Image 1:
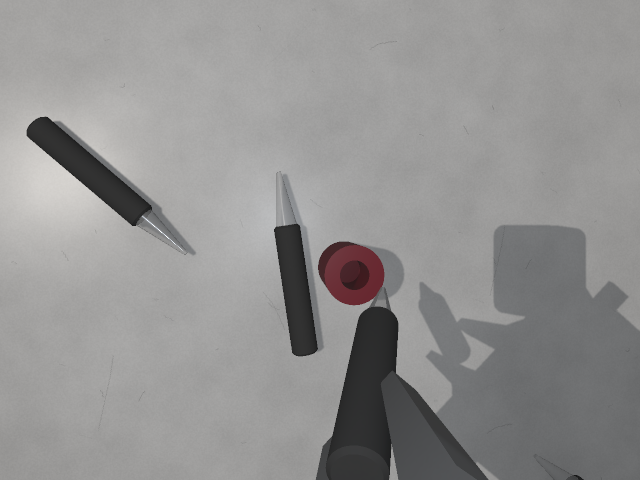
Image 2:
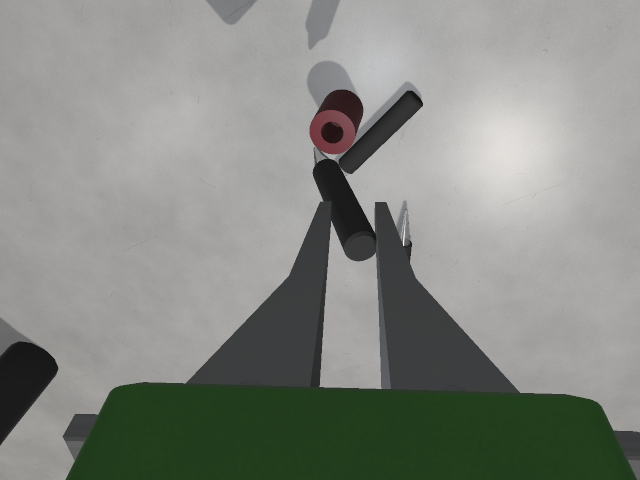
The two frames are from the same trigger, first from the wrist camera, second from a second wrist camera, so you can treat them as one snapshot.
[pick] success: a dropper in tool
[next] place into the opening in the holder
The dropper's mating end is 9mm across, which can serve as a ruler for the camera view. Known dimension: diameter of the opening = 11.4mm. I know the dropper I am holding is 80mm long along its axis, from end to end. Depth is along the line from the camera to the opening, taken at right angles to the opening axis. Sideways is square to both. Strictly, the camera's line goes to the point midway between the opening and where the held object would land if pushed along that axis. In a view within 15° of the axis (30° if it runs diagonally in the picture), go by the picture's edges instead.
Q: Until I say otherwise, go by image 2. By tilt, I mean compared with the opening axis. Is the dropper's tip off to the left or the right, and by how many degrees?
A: The left, 20°
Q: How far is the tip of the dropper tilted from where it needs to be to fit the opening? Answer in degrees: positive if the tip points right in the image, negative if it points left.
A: -20°
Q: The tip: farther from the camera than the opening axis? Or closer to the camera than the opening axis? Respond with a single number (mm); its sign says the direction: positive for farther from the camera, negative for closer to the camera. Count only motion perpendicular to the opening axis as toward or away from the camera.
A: -3.1
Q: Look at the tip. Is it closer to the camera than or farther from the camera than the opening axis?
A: Closer
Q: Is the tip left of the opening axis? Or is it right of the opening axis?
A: Left
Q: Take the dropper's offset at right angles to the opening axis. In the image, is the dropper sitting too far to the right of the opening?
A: No
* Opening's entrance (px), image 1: [354, 275]
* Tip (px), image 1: [382, 289]
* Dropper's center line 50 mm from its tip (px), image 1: [370, 378]
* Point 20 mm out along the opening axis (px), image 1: [363, 281]
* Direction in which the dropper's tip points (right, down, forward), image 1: [0.16, -0.32, 0.94]
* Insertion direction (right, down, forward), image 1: [-0.10, -0.04, 0.99]
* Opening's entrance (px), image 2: [332, 132]
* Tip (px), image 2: [315, 148]
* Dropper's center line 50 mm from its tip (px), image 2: [341, 202]
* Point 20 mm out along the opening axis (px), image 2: [324, 148]
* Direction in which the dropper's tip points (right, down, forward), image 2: [-0.21, -0.54, 0.82]
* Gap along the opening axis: 30.4 mm
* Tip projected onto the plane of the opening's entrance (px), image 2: [327, 124]
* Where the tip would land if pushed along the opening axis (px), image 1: [366, 278]
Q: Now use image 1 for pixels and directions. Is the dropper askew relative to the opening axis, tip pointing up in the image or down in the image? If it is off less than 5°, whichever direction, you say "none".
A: Up
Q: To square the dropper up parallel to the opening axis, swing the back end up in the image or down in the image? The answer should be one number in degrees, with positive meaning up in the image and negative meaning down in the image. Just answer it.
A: +16
